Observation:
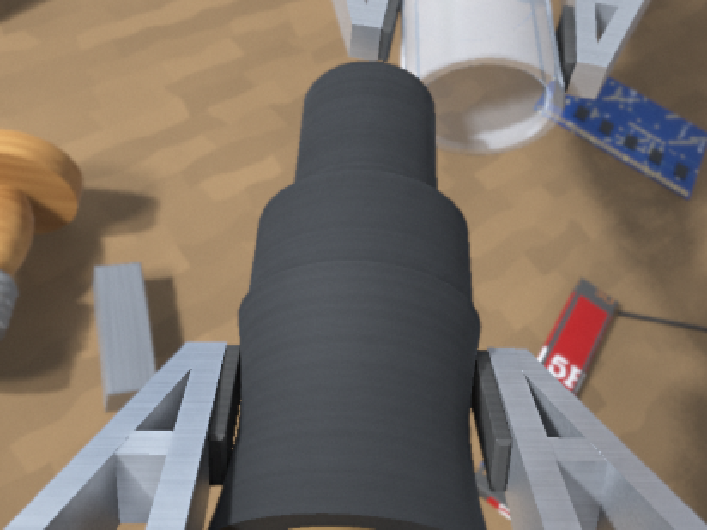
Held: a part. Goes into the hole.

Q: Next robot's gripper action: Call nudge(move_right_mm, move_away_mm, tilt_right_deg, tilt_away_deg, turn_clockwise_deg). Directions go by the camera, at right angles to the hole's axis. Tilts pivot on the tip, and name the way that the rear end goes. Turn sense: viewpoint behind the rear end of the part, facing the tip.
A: nudge(18.4, 5.2, 1, 6, 0)
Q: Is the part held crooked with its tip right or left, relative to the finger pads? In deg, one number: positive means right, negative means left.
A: +2.8
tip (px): (369, 106)
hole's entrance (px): (482, 110)
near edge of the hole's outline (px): (484, 67)
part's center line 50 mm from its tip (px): (355, 405)
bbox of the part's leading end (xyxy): [307, 60, 431, 147]
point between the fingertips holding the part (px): (356, 368)
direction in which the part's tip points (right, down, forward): [0.06, -0.73, 0.68]
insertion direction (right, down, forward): [0.03, -0.79, 0.61]
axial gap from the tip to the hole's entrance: 2 mm
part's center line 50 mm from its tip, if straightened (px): (363, 420)
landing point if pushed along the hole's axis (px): (369, 94)
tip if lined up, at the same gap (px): (483, 121)
